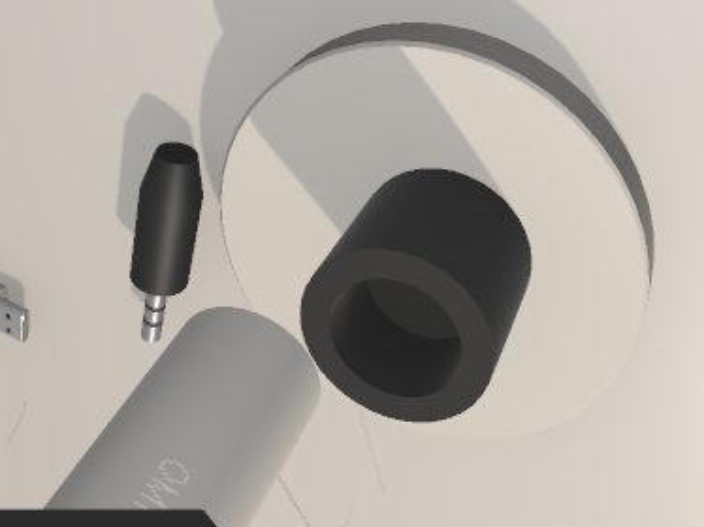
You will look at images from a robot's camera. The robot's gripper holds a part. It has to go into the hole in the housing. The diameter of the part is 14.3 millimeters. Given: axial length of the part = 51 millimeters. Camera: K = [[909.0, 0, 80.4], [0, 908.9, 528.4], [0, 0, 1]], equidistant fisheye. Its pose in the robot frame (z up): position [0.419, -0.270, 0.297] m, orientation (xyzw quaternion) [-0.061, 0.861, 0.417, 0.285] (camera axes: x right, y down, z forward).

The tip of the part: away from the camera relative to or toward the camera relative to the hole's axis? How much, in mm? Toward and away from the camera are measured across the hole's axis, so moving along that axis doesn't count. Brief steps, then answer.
Tip at [249, 368], hole at [394, 340]
Gap along the axis ≈ 22.3 mm
Pushed straight in, it lands at [336, 251]
Its miss has a component of 42.2 px toward the camera
Scale that way ≈ 7.01 px/mm
Offset = 42.2 / 7.01 = 6.0 mm
=> 6.0 mm toward
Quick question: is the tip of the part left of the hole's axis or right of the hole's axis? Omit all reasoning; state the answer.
left
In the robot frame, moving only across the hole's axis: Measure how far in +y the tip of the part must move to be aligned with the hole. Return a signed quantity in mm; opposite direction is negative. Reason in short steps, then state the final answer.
Move right ≈ 10.6 mm, along [-0.92, 0.38, 0.00]
Move away from the camera ≈ 6.0 mm, along [0.38, 0.92, 0.00]
y: 10.6 × 0.38 + 6.0 × 0.92 = 9.5 mm
=> 9.5
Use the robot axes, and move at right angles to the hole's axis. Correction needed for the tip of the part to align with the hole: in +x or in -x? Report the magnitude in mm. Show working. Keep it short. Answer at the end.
Move right ≈ 10.6 mm, along [-0.92, 0.38, 0.00]
Move away from the camera ≈ 6.0 mm, along [0.38, 0.92, 0.00]
x: 10.6 × -0.92 + 6.0 × 0.38 = -7.5 mm
=> 7.5 mm -x
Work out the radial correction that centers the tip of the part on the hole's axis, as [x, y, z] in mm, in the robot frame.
[-7.5, 9.6, 0.0]
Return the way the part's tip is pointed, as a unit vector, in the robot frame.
[0.03, -0.03, -1.00]
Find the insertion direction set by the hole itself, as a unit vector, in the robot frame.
[0.00, 0.00, -1.00]
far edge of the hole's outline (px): [364, 381]
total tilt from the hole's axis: 2°
